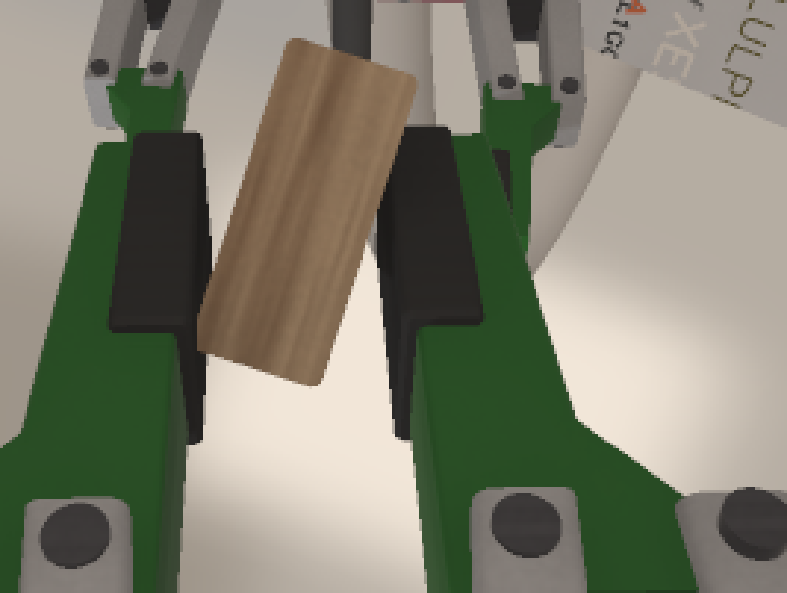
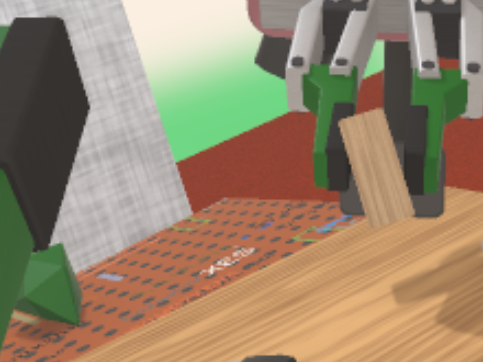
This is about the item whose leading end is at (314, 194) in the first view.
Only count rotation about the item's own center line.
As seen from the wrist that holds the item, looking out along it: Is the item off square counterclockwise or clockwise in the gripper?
clockwise

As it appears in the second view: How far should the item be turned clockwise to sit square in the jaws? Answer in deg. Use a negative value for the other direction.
19

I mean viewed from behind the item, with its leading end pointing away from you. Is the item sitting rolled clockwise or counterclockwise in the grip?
clockwise

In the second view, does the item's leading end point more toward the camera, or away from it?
toward
